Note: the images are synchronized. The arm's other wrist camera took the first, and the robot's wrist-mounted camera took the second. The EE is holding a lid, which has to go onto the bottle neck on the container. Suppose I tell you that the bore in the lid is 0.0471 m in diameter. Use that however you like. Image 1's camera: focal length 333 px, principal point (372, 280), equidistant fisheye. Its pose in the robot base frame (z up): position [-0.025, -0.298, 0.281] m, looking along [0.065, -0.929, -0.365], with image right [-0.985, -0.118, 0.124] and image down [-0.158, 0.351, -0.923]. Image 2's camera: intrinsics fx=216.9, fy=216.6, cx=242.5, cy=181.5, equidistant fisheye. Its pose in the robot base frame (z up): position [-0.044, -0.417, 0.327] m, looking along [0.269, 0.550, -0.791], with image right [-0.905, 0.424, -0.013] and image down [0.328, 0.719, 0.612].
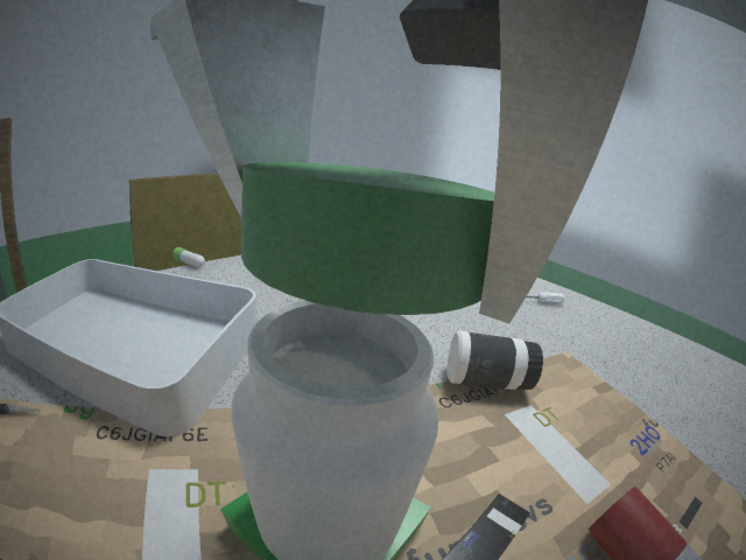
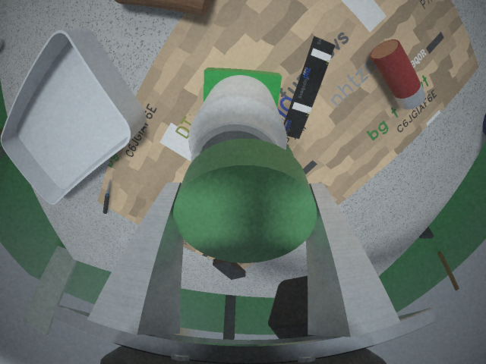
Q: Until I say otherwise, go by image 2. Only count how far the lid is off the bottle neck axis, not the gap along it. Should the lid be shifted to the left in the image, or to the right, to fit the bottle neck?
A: It should be shifted to the left.

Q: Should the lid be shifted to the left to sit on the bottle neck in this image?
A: Yes

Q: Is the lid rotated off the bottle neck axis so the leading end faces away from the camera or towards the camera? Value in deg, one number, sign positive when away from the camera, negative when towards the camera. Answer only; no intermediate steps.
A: 0

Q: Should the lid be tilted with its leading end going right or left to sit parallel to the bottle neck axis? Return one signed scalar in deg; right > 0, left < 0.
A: 0
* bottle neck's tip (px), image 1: (341, 337)
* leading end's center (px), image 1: (368, 256)
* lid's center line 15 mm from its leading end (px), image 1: (378, 184)
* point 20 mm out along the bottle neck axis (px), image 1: (349, 258)
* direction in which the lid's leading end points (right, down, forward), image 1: [-0.12, 0.92, 0.36]
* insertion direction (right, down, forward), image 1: [-0.12, 0.92, 0.36]
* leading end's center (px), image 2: (245, 194)
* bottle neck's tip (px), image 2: (235, 165)
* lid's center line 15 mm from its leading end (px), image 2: (245, 221)
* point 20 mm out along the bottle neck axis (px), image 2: (233, 191)
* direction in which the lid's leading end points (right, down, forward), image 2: [0.01, -0.61, 0.79]
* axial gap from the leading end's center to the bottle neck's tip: 21.9 mm
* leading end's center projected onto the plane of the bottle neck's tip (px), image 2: (245, 165)
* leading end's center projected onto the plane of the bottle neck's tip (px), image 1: (357, 345)
